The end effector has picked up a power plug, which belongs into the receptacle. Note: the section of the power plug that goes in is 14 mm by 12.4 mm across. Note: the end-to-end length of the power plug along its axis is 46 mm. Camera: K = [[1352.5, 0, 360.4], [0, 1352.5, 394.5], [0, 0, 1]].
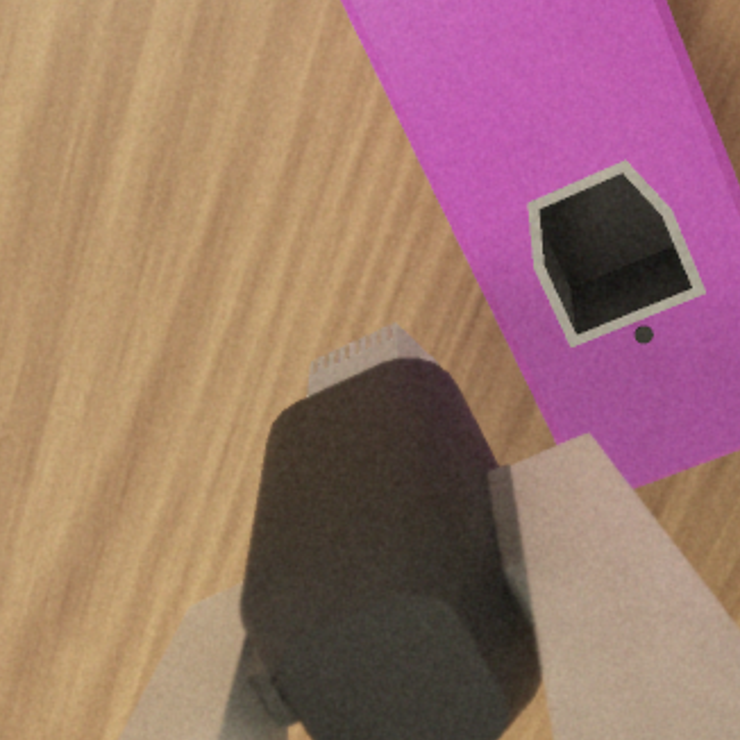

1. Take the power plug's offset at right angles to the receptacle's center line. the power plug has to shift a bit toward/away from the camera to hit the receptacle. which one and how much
toward, 7 mm
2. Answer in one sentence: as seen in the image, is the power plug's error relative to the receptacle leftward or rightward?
Its error is leftward.
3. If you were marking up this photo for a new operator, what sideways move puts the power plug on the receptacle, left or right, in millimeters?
Right, 22 mm
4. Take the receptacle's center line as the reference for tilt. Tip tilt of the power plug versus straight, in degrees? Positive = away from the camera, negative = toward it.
+2.4°
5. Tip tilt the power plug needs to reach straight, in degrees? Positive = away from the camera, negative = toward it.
-2.4°
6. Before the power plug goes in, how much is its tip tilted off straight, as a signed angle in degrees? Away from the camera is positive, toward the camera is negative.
+2.4°
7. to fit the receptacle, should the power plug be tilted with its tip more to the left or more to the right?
right
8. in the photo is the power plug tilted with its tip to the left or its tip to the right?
left
